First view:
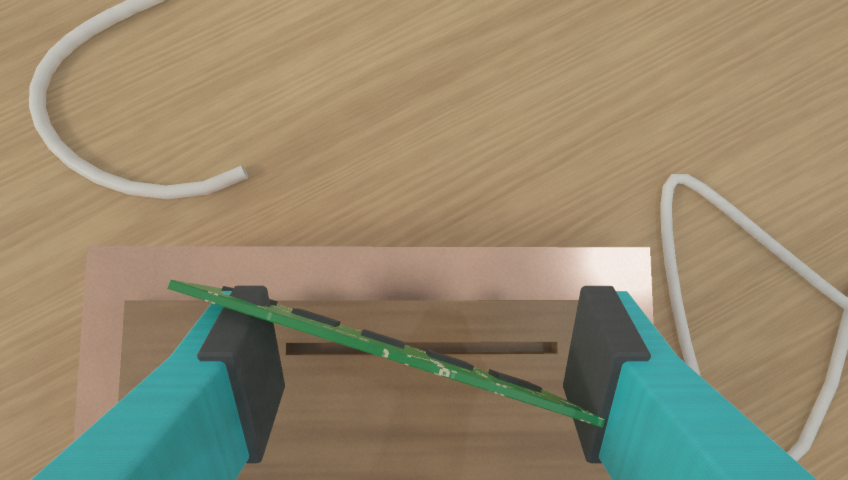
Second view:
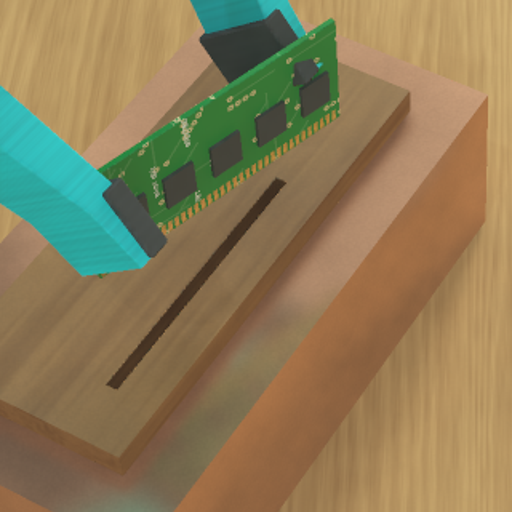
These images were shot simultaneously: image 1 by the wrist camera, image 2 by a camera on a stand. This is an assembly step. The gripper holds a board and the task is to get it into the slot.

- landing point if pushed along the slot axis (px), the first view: (391, 335)
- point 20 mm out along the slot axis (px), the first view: (425, 356)
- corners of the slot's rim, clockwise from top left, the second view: (275, 177), (286, 182), (117, 389), (106, 383)
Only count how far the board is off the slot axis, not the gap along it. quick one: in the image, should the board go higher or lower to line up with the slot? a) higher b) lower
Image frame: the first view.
b
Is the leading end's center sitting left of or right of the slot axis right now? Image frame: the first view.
left
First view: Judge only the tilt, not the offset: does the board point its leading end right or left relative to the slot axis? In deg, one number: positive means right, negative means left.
-2
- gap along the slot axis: 26.3 mm
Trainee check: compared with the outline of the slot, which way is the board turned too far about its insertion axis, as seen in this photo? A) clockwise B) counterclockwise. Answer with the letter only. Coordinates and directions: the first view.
A
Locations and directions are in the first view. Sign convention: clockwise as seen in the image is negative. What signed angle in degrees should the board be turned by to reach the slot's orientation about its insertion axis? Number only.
18
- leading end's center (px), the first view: (388, 343)
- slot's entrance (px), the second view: (200, 278)
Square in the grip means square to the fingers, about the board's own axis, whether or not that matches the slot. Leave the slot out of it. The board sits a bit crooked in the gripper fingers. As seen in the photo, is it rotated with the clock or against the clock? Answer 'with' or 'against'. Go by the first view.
with
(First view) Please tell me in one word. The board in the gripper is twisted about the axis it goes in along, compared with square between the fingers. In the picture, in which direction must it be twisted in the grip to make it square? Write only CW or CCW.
CCW
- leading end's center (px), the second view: (222, 193)
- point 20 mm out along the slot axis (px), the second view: (192, 228)
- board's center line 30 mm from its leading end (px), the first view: (388, 351)
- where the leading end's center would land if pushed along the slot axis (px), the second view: (231, 260)
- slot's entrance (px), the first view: (422, 348)
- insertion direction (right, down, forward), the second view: [-0.02, 0.65, 0.76]
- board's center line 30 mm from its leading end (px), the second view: (212, 114)
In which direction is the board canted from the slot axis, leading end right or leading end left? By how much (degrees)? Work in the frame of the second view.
0°
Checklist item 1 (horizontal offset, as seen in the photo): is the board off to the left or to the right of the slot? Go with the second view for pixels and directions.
Right
